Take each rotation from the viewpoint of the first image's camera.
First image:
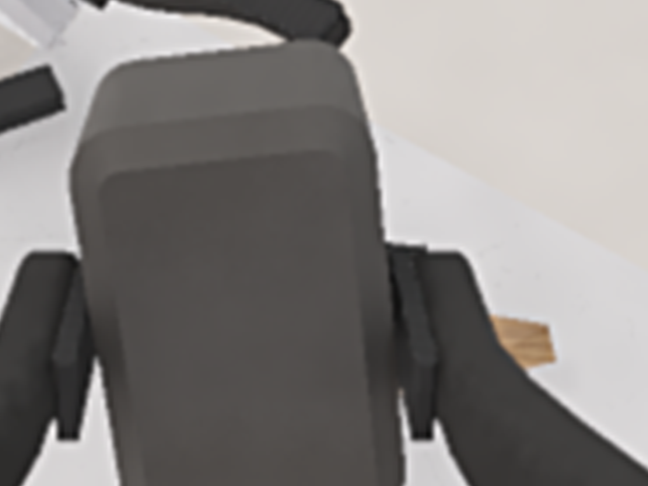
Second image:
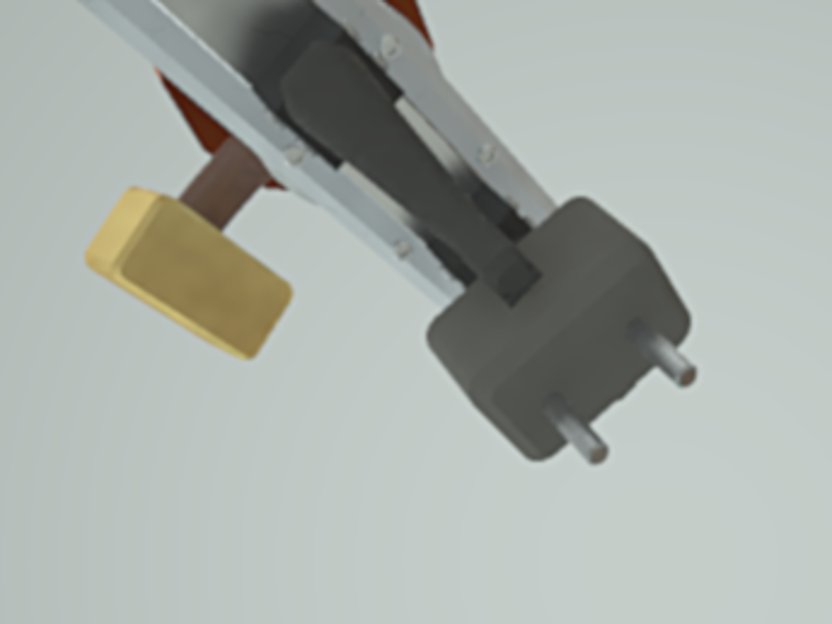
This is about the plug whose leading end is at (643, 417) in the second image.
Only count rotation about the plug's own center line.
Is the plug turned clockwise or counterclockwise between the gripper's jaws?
counterclockwise
